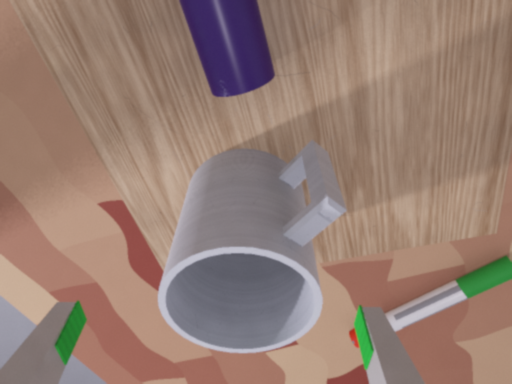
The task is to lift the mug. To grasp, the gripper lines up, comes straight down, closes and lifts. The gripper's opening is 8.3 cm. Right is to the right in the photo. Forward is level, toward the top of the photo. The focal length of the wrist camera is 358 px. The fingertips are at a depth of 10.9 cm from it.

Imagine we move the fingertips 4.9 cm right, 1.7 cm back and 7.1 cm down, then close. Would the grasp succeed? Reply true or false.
false

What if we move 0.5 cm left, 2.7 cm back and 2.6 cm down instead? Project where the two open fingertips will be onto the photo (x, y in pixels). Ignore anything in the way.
(114, 299) and (318, 303)

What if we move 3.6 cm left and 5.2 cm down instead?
(48, 206) and (244, 210)
